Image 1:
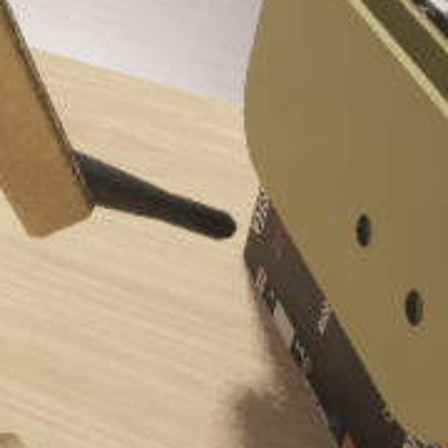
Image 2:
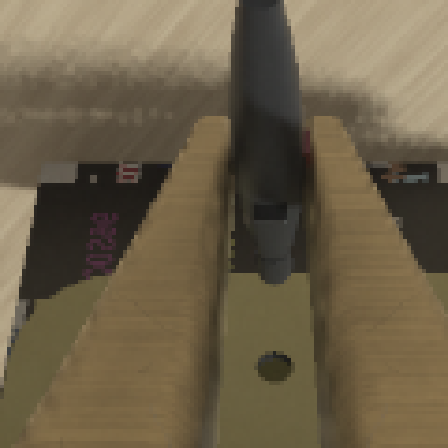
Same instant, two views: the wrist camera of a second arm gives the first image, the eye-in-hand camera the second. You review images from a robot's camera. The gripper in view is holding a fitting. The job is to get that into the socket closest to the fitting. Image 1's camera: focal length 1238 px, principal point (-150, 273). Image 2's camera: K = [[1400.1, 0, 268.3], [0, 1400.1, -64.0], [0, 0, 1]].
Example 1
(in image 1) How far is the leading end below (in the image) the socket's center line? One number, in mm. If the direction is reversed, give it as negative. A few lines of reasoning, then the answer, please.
Leading end at (231, 229), socket at (364, 231)
Gap along the axis ≈ 20.0 mm
Pushed straight in, it lands at (366, 225)
Its miss has a component of 5.5 px toward the top of the picture
Scale that way ≈ 6.83 px/mm
Offset = 5.5 / 6.83 = 0.8 mm
Final answer: -0.8
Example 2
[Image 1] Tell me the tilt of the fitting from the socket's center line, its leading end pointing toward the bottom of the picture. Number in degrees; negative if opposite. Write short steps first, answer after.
Leading end at (231, 229)
20 mm back along its center line: (115, 189)
If it were straight, that would be at (95, 234)
The difference has a component of 43.0 px toward the top of the picture
At about 7.03 px/mm, that's 43.0 / 7.03 = 6.1 mm
Its tail end leans asin(6.1 / 20) = 18° that way, so its leading end points toward the bottom of the picture
Final answer: +18
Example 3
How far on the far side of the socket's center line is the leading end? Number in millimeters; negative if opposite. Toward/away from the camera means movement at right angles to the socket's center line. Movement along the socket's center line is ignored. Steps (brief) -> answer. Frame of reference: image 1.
Image 1: leading end at (231, 229), socket at (364, 231)
Image 2: leading end at (274, 272), socket at (274, 367)
Let g be the gap along the axis, d the offset away from image 1's camera, and s the offset downward in image 1
s ≈ -0.8 mm
In image 1 it looks 17.8 mm out along the axis: 0.9 g + 0.43 d = 17.8
In image 2 it looks 0.0 mm across the axis (right is positive): 0.79 d - 0.61 s = 0.0
Solving: g = 20.1 mm, d = -0.6 mm
Final answer: -0.6
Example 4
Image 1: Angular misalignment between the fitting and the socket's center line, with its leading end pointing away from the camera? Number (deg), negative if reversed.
+16
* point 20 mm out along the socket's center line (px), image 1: (230, 235)
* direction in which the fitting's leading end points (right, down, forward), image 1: [0.91, 0.27, 0.31]
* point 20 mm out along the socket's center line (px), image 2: (275, 265)
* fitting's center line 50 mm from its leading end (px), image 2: (265, 108)
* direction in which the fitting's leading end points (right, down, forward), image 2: [0.02, 0.52, 0.86]
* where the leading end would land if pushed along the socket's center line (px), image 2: (274, 373)
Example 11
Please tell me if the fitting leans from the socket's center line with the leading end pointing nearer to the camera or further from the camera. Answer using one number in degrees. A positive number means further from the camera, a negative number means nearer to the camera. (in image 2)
+24
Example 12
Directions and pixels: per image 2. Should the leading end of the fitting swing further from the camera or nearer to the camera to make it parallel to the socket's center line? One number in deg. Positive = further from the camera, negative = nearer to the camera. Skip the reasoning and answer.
-24
